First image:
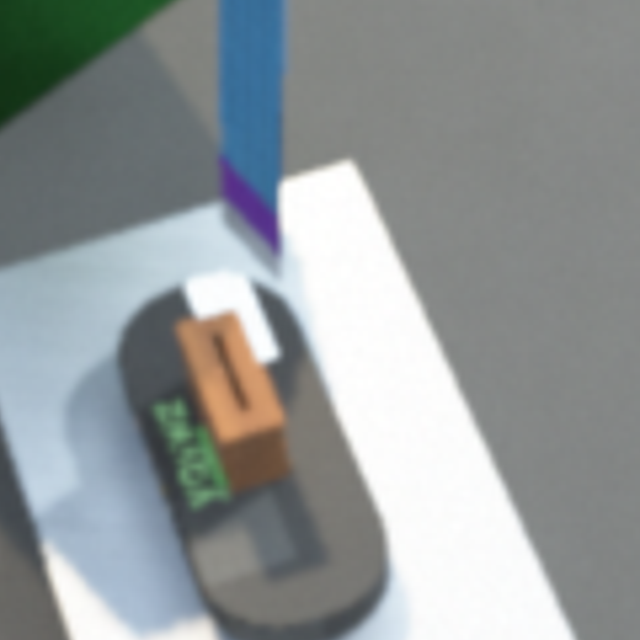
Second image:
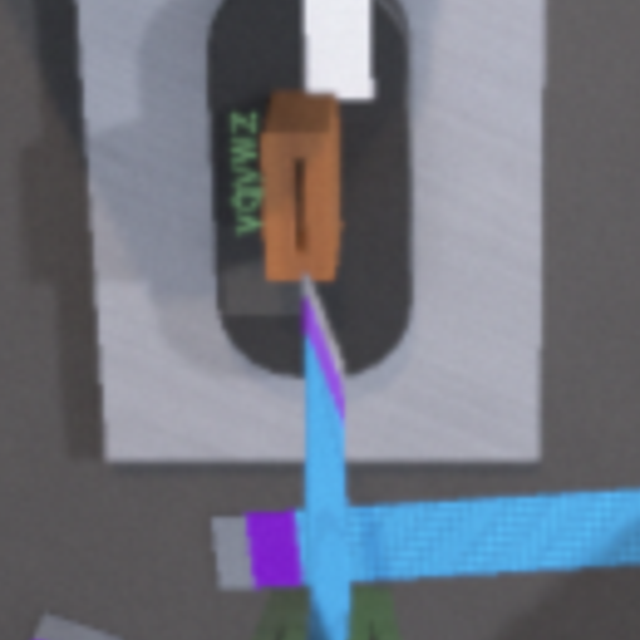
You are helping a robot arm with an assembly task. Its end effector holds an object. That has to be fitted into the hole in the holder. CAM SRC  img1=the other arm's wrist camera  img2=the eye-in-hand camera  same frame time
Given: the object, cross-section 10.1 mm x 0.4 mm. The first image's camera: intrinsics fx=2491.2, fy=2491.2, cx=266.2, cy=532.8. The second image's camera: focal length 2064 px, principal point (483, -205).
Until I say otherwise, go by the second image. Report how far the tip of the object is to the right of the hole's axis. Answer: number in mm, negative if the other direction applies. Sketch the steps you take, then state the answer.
Tip at (322, 317), hole at (298, 207)
Gap along the axis ≈ 19.4 mm
Pushed straight in, it lands at (337, 214)
Its miss has a component of 39.4 px right
Scale that way ≈ 9.81 px/mm
Offset = 39.4 / 9.81 = 4.0 mm
Final answer: 4.0
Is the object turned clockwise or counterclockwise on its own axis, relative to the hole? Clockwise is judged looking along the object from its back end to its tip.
Counterclockwise
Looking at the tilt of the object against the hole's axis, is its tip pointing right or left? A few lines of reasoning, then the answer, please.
Tip at (322, 317)
30 mm back along its center line: (326, 526)
If it were straight, that would be at (294, 524)
The difference has a component of 32.1 px right
At about 12.61 px/mm, that's 32.1 / 12.61 = 2.5 mm
Its back end leans asin(2.5 / 30) = 5° that way, so its tip points left
Final answer: Left
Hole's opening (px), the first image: (229, 371)
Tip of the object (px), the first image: (251, 251)
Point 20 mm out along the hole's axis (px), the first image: (211, 253)
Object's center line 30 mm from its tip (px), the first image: (250, 36)
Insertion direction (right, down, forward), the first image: [0.08, 0.54, 0.84]
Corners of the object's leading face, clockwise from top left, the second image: (303, 273), (307, 272), (342, 361), (337, 362)
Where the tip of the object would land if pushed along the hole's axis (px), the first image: (266, 366)
